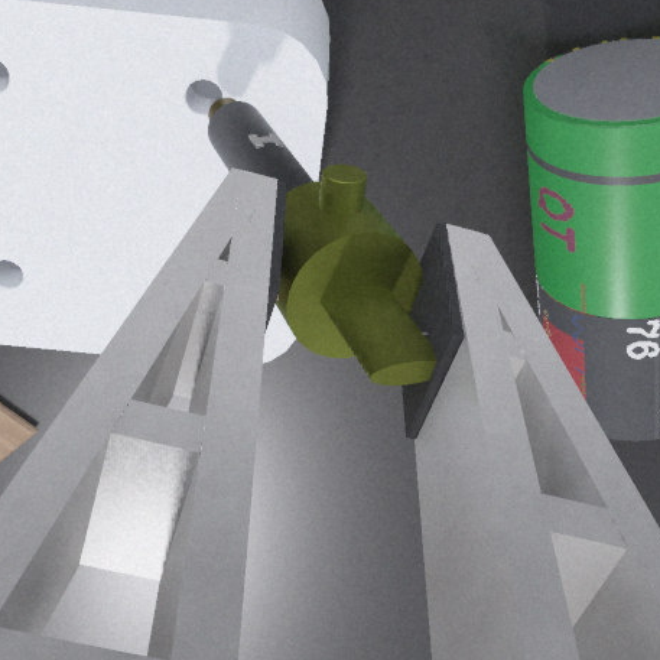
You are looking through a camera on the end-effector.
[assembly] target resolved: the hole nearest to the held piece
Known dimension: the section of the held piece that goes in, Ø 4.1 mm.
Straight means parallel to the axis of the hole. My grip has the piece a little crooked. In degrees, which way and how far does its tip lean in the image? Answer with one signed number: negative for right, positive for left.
19°

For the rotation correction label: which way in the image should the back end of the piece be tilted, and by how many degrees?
Left, 19°

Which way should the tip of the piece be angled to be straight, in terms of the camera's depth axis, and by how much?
Toward the camera, 8°

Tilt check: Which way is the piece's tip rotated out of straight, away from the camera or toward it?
The tip is rotated 8° away from the camera.

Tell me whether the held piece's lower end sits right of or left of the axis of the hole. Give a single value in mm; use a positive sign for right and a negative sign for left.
2.8

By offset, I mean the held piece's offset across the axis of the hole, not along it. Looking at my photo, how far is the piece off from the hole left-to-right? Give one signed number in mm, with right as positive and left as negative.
+2.8 mm

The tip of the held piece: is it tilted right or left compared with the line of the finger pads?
left

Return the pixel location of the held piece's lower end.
[224, 113]

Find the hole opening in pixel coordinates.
[204, 97]

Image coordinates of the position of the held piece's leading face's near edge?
[227, 96]

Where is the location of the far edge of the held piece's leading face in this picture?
[221, 129]

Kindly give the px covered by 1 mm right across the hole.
8.4

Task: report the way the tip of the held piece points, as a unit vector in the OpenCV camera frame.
[-0.31, -0.52, 0.80]

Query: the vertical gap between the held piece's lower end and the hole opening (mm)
2.5

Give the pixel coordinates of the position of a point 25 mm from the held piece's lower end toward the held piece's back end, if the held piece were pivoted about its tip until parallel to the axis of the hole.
[201, 221]

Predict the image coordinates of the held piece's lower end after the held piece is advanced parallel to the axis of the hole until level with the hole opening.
[226, 104]

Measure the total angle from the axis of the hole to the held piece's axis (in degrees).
21
